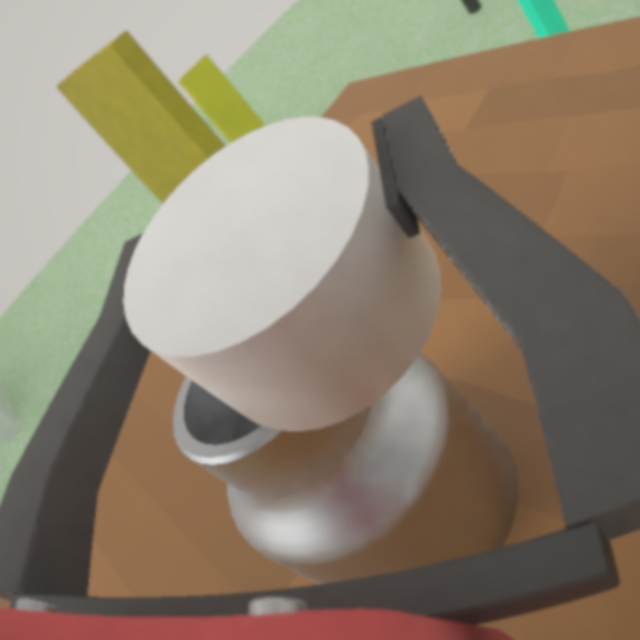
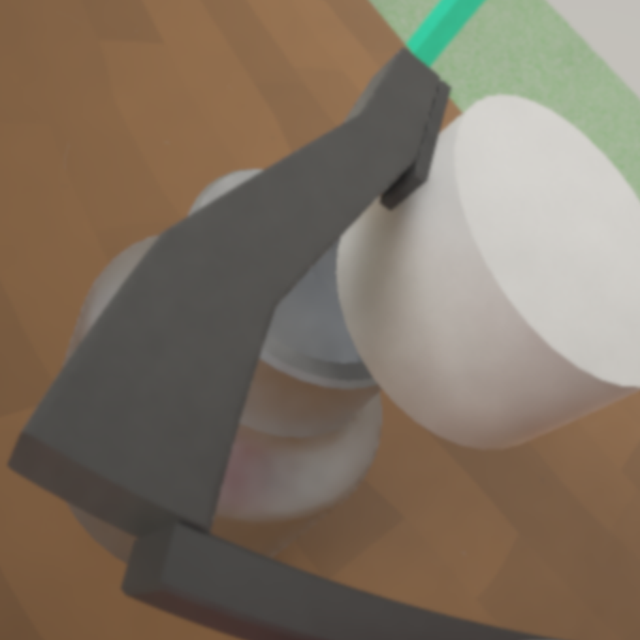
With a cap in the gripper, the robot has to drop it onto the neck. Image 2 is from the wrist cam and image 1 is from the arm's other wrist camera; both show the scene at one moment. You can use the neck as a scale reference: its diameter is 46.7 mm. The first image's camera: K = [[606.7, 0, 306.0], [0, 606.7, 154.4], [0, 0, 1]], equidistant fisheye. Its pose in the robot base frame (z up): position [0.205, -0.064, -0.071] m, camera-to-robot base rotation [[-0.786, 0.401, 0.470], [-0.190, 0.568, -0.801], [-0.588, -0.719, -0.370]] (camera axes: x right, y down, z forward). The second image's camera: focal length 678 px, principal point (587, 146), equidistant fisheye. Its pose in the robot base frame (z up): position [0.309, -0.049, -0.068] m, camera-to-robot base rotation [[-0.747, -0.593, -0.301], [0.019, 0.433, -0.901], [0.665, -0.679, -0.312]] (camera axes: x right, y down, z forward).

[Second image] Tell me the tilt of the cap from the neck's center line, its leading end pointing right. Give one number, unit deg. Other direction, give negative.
-8
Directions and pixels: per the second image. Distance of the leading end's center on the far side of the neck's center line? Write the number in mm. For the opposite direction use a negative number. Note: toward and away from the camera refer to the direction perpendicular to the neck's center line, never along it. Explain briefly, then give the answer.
The second image: leading end at (459, 311), neck at (313, 266)
The first image: leading end at (321, 313), neck at (244, 374)
Let g be the gap along the axis, d the offset away from the second image's camera, and s the offset to the right in the second image
s ≈ 24.4 mm
In the second image it looks 9.8 mm out along the axis: 0.75 g + 0.65 d - 0.09 s = 9.8
In the first image it looks -19.8 mm across the axis (down is positive): -0.91 d - 0.42 s = -19.8
Solving: g = 6.9 mm, d = 10.5 mm
Answer: 10.5
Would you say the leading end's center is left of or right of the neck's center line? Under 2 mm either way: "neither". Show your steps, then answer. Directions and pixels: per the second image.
Leading end at (459, 311), neck at (313, 266)
Gap along the axis ≈ 6.8 mm
Pushed straight on, it lands at (438, 331)
Its miss has a component of 137.1 px right
Scale that way ≈ 5.61 px/mm
Offset = 137.1 / 5.61 = 24.4 mm
Answer: right
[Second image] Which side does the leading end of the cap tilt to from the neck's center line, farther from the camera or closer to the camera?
farther
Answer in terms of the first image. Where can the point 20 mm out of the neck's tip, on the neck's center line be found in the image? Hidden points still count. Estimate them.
(184, 322)
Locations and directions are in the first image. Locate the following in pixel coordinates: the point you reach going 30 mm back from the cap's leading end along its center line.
(235, 225)
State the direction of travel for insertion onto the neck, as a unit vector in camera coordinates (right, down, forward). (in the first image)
[0.59, 0.72, 0.37]
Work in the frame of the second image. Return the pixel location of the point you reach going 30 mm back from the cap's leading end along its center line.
(581, 232)
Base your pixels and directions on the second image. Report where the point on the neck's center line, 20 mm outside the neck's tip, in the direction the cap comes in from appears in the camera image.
(371, 191)
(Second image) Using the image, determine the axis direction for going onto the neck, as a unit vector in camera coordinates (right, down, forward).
[-0.66, 0.68, 0.31]
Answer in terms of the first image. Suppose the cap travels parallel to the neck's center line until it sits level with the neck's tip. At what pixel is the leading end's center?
(340, 332)
